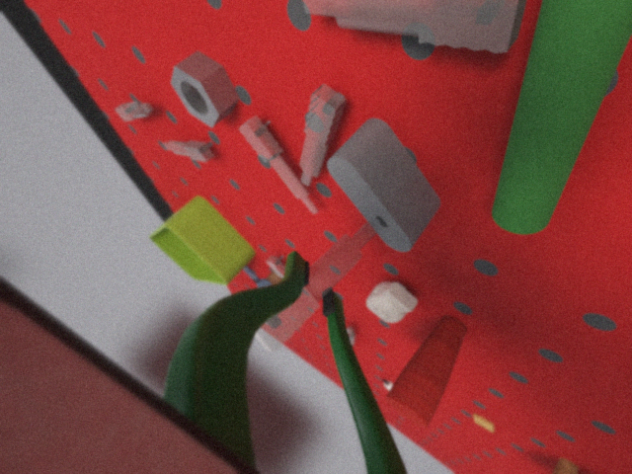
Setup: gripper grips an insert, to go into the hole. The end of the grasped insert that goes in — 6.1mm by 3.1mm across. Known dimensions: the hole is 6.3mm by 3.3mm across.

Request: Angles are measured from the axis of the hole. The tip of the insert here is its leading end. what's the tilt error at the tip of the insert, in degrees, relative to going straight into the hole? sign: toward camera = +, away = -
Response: -3.4°
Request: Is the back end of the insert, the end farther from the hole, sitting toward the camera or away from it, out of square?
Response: Toward the camera
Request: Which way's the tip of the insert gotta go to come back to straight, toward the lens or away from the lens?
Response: Toward
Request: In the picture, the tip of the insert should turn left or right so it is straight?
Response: left
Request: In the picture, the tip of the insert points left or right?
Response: right
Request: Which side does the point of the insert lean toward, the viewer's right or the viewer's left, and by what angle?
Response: The viewer's right, 6.0°
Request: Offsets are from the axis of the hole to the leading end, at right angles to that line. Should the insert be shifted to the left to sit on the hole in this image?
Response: No
